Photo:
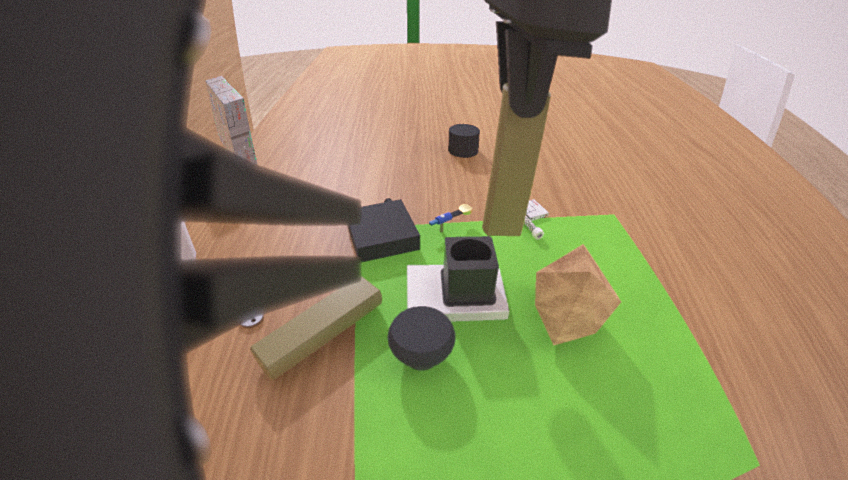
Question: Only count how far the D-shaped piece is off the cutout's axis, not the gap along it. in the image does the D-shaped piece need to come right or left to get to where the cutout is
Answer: left
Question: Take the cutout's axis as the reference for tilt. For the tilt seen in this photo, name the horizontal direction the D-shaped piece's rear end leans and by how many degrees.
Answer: Right, 3°
